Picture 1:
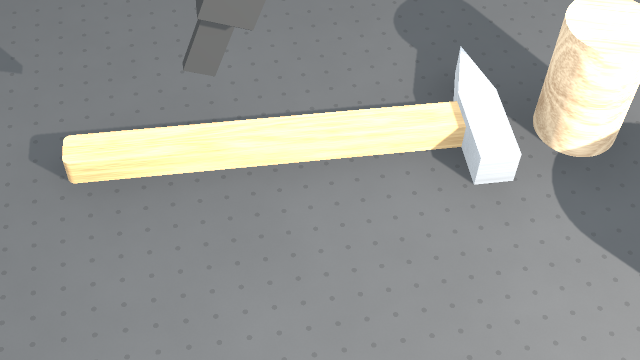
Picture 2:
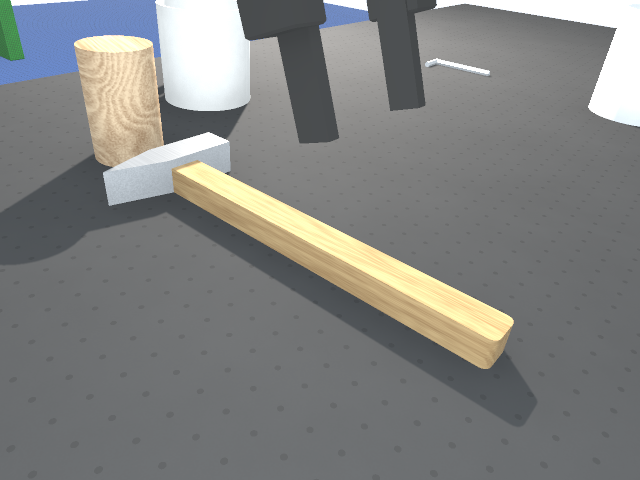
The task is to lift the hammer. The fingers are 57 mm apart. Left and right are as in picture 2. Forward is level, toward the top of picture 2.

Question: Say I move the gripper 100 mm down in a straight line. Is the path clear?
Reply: No
